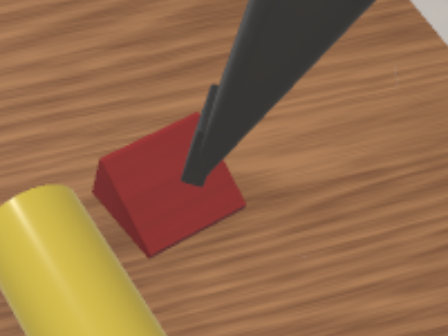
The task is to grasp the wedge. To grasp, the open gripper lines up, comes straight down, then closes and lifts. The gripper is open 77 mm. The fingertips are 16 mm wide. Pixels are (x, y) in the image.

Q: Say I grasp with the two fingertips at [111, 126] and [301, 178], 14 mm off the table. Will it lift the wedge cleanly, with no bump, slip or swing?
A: No.
